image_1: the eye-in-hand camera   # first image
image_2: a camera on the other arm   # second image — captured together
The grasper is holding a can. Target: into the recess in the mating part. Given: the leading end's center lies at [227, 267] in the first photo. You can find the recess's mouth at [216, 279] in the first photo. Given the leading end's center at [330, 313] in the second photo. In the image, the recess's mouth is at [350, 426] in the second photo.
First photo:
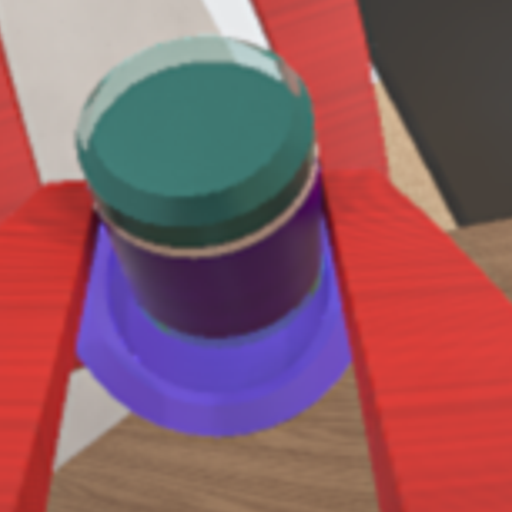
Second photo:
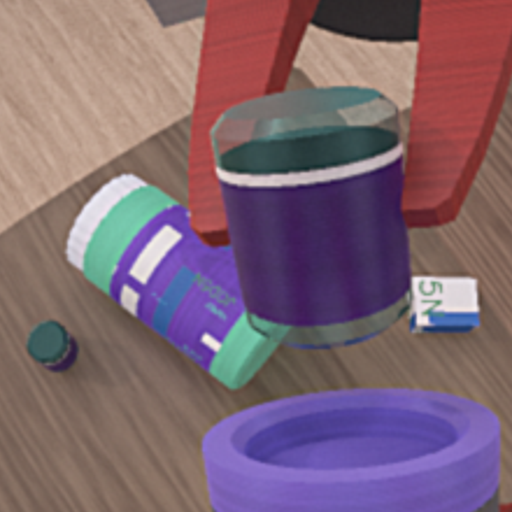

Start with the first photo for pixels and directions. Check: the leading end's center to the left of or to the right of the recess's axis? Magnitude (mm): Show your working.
Leading end at [227, 267], recess at [216, 279]
Gap along the axis ≈ 16.4 mm
Pushed straight in, it lands at [232, 287]
Its miss has a component of 15.8 px right
Scale that way ≈ 7.31 px/mm
Offset = 15.8 / 7.31 = 2.2 mm
So: 2.2 mm right
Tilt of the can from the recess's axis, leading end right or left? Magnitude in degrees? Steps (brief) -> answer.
Leading end at [227, 267]
30 mm back along its center line: [191, 115]
If it were straight, that would be at [213, 209]
The difference has a component of 23.6 px left
At about 10.58 px/mm, that's 23.6 / 10.58 = 2.2 mm
Its tail end leans asin(2.2 / 30) = 4° that way, so its leading end points right
So: 4 degrees right
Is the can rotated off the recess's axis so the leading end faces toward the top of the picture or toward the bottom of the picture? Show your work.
Leading end at [227, 267]
30 mm back along its center line: [191, 115]
If it were straight, that would be at [213, 209]
The difference has a component of 99.7 px toward the top of the picture
At about 10.1 px/mm, that's 99.7 / 10.1 = 9.9 mm
Its tail end leans asin(9.9 / 30) = 19° that way, so its leading end points toward the bottom of the picture
So: Down
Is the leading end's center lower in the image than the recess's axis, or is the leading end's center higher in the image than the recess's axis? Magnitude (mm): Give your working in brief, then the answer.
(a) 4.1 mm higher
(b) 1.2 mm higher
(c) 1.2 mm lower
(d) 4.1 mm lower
Leading end at [227, 267], recess at [216, 279]
Gap along the axis ≈ 16.4 mm
Pushed straight in, it lands at [232, 287]
Its miss has a component of 8.5 px toward the bottom of the picture
Scale that way ≈ 7.12 px/mm
Offset = 8.5 / 7.12 = 1.2 mm
So: c
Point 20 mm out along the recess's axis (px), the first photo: [207, 252]
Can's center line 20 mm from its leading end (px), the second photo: [312, 180]
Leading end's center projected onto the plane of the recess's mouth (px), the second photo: [339, 423]
